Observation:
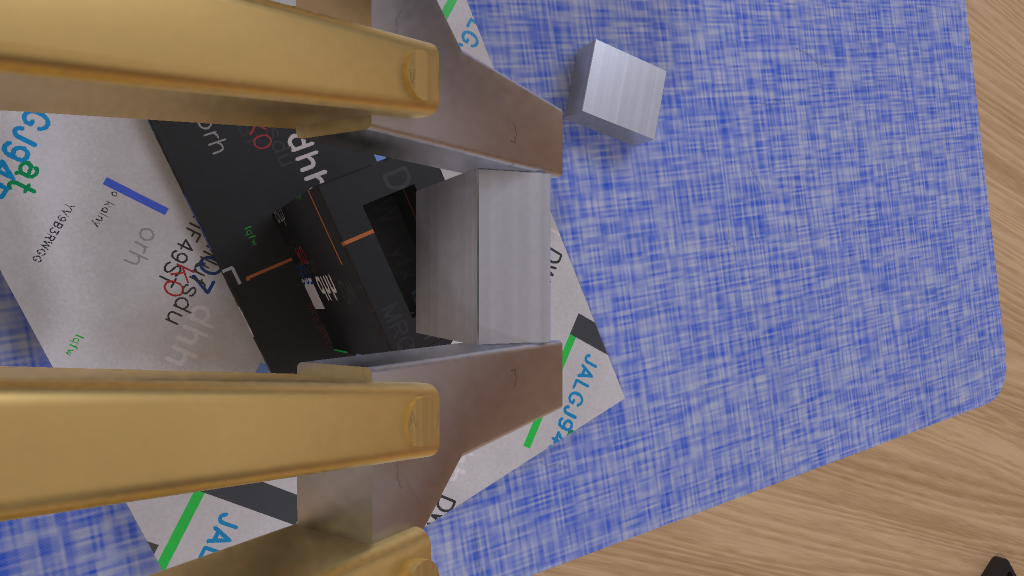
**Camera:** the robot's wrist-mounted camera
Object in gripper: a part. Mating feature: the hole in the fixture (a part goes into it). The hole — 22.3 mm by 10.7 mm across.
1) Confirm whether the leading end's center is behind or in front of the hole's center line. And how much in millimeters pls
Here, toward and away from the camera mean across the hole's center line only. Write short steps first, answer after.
Leading end at [446, 262], hole at [413, 251]
Gap along the axis ≈ 22.8 mm
Pushed straight in, it lands at [399, 268]
Its miss has a component of 16.9 px toward the viewer
Scale that way ≈ 5.2 px/mm
Offset = 16.9 / 5.2 = 3.2 mm
=> 3.2 mm in front
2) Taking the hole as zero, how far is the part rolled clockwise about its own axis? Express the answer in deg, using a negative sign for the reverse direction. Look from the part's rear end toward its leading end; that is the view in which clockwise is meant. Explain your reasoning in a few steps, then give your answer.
Across its leading end, its midline runs from [446, 193] to [446, 331]
Matched to the hole, that would run from [418, 197] to [473, 324]
So it's rolled about 24° clockwise
=> 24
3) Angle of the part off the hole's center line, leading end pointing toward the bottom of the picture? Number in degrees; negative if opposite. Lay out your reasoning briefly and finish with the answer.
Leading end at [446, 262]
20 mm back along its center line: [496, 258]
If it were straight, that would be at [503, 254]
The difference has a component of 2.9 px toward the bottom of the picture
At about 7.65 px/mm, that's 2.9 / 7.65 = 0.4 mm
Its rear end leans asin(0.4 / 20) = 1° that way, so its leading end points toward the top of the picture
=> -1
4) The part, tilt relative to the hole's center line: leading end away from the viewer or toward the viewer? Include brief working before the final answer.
If it were straight, the part would be seen about 22° from end-on
It's seen about 19° from end-on
Its rear end leans 22 - 19 = 3° toward the viewer, so its leading end points away from the viewer
=> away
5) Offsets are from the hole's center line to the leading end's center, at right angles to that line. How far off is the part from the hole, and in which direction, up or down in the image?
2.8 mm down
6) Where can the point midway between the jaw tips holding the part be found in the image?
[530, 259]
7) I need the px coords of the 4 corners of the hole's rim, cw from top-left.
[362, 205], [414, 184], [461, 293], [412, 318]
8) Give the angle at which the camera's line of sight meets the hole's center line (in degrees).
20
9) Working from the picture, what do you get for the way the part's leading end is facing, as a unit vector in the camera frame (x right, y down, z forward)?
[-0.41, -0.01, 0.91]
